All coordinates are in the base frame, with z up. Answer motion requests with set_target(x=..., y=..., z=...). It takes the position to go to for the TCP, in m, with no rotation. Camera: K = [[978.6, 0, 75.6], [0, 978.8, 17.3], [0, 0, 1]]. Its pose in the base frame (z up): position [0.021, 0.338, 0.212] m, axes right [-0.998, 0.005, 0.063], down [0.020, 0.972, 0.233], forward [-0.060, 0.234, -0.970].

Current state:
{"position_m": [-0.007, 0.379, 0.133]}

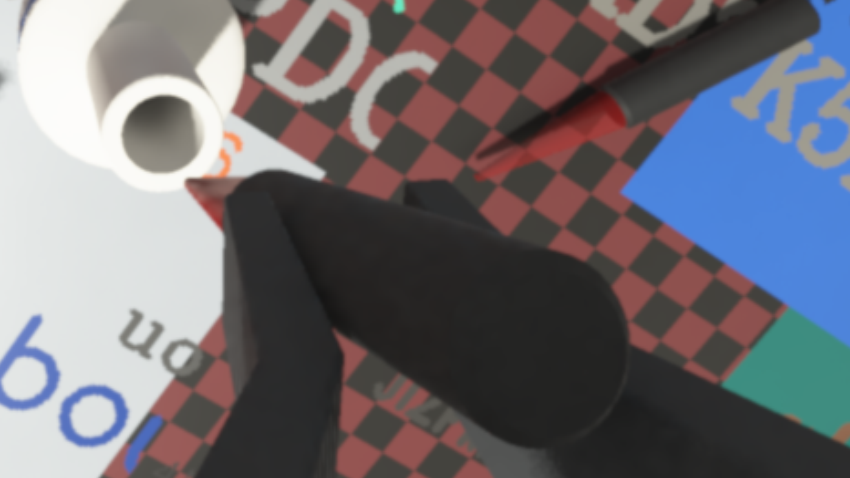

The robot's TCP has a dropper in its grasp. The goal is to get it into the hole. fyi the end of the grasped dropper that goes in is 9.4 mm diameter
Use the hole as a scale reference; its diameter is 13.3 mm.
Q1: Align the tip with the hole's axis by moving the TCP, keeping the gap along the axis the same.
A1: set_target(x=-0.006, y=0.378, z=0.133)
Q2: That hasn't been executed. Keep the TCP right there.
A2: set_target(x=-0.007, y=0.379, z=0.133)
